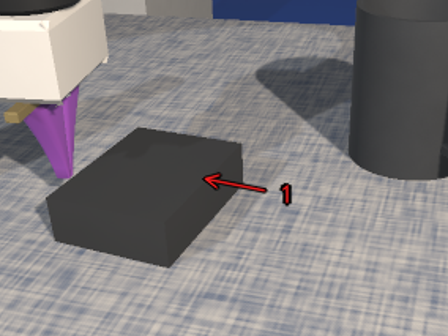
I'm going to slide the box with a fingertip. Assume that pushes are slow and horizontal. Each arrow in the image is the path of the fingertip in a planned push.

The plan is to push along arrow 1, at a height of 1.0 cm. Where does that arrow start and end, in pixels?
From (264, 190) to (205, 178)

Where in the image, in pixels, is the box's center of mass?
(152, 190)

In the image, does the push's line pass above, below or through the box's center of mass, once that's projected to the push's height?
Above it

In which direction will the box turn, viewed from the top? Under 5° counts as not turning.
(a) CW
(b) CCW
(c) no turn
b
